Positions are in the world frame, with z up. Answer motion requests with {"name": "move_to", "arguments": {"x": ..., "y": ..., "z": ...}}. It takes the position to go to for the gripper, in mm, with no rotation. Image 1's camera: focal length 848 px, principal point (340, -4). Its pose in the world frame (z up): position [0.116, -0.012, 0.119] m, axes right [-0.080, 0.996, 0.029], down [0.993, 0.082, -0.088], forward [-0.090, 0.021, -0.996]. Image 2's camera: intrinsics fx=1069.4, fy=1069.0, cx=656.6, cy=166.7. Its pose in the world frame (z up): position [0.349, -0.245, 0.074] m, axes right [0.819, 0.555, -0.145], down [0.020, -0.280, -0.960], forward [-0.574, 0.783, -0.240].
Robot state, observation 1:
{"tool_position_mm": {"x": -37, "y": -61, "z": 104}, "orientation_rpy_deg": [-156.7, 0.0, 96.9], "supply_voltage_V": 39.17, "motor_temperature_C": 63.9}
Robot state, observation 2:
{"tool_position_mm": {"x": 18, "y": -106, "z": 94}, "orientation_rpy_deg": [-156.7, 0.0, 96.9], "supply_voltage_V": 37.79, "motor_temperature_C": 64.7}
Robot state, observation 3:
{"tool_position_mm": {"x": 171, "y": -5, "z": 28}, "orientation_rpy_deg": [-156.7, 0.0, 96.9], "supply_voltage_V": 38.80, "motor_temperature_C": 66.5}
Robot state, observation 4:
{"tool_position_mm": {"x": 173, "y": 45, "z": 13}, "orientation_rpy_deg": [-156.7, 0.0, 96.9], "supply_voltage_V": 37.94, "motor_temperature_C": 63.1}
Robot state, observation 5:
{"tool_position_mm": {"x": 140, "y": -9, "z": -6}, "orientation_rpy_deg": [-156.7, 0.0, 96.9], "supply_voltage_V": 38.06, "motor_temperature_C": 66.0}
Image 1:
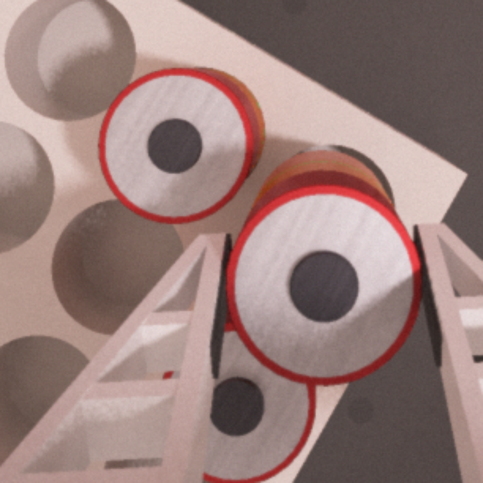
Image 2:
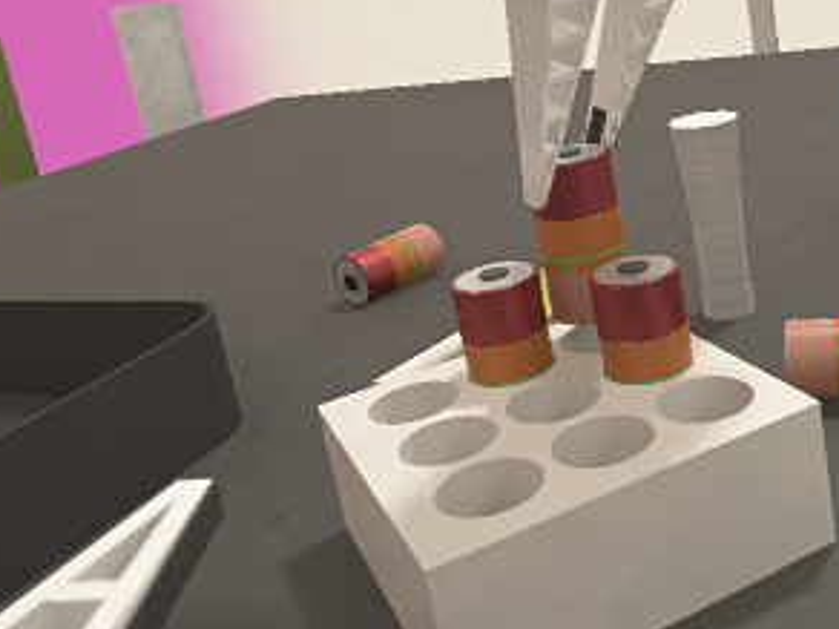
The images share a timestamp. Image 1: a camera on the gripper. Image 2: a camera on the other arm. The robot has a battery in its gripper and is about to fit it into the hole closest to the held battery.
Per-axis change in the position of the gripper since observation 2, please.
{"x": 122, "y": 97, "z": -100}
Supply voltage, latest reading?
38.06 V
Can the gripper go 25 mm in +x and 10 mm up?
{"name": "move_to", "arguments": {"x": 165, "y": -9, "z": 4}}
